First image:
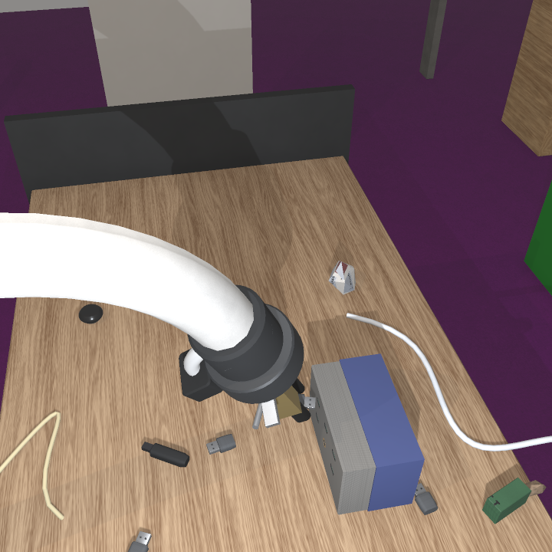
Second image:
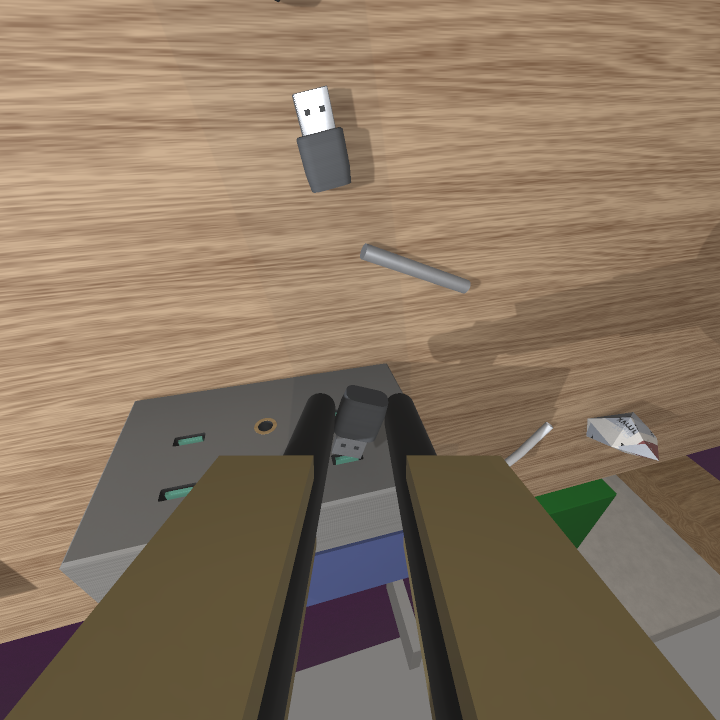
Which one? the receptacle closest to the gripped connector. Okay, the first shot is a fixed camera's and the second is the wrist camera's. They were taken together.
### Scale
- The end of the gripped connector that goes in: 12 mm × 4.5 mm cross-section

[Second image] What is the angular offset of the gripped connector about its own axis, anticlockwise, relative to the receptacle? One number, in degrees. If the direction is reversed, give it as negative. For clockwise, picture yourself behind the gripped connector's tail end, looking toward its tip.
-14

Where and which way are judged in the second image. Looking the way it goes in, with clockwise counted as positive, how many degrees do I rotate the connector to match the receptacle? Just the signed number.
-14

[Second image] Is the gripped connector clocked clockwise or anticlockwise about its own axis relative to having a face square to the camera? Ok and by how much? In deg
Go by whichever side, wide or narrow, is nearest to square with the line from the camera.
14° anticlockwise

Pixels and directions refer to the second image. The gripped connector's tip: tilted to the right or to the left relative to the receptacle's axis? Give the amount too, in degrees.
16° left

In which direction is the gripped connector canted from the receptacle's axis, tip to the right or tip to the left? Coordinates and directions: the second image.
Left
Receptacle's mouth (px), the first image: (318, 402)
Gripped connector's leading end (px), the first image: (315, 403)
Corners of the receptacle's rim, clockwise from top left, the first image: (317, 396), (319, 406), (319, 409), (316, 399)
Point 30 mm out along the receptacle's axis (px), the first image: (290, 407)
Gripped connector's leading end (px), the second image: (346, 452)
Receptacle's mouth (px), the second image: (347, 457)
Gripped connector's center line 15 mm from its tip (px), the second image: (356, 425)
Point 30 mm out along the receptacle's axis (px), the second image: (345, 402)
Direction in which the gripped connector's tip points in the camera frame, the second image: [-0.27, 0.82, 0.50]
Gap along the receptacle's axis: 0.0033 m
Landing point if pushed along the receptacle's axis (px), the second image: (346, 457)
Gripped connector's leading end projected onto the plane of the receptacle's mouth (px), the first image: (318, 403)
